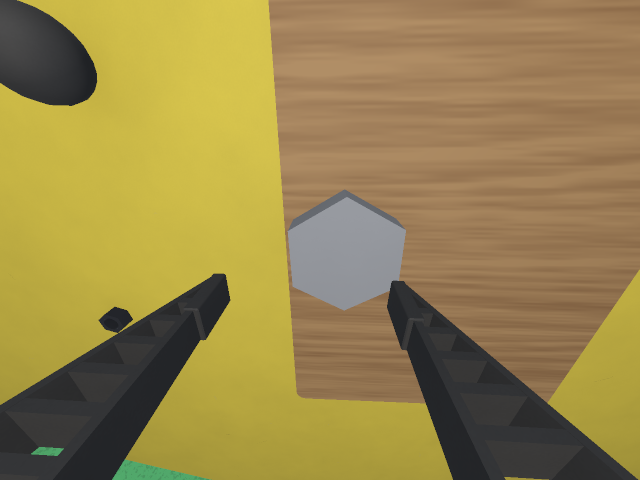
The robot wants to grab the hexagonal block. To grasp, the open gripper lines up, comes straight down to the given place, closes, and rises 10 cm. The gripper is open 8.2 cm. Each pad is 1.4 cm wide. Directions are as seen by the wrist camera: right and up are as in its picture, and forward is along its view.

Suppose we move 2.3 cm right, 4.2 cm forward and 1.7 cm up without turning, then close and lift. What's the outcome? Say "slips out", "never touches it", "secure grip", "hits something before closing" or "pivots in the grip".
secure grip

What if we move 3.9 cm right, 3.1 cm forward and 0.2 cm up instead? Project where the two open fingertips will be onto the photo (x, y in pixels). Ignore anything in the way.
[306, 273] and [433, 278]

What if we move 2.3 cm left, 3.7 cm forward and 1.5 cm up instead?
[217, 253] and [337, 257]

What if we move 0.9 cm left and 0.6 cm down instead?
[210, 299] and [370, 306]

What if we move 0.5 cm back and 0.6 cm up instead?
[224, 277] and [392, 284]

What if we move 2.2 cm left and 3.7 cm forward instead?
[218, 275] and [338, 280]

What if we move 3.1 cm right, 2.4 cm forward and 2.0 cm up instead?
[293, 247] and [425, 252]

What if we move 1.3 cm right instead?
[252, 287] and [413, 294]

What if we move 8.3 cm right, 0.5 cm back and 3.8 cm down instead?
[392, 366] and [562, 375]
